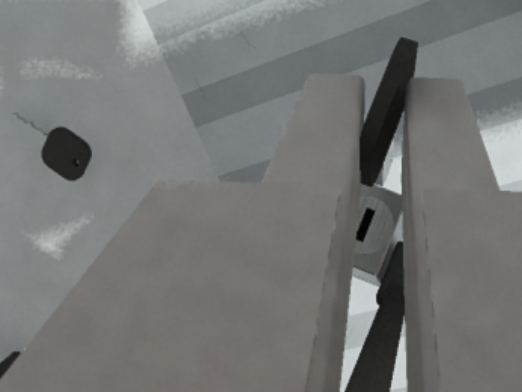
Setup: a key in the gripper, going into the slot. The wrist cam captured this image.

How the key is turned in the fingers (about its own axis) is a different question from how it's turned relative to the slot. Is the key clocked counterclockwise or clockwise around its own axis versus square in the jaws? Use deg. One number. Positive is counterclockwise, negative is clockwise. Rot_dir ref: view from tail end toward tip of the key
-17.9
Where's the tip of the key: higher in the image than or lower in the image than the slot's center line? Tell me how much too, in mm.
higher, 10 mm
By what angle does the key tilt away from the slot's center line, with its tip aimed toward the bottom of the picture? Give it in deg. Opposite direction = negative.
3.8
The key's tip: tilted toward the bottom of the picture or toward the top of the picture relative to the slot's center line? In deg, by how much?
down, 3.8 degrees
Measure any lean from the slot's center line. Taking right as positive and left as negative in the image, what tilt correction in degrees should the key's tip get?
3.2°
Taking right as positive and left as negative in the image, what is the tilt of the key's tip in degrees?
-3.2°
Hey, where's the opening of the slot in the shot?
[364, 224]
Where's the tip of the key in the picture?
[384, 173]
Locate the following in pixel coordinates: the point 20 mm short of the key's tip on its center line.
[385, 143]
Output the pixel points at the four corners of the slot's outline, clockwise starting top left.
[366, 207], [375, 210], [363, 242], [353, 238]
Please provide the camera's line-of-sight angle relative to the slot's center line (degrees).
10.4 degrees
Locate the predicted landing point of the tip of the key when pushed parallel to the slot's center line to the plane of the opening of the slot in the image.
[385, 182]
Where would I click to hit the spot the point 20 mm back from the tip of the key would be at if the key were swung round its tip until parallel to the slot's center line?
[379, 150]
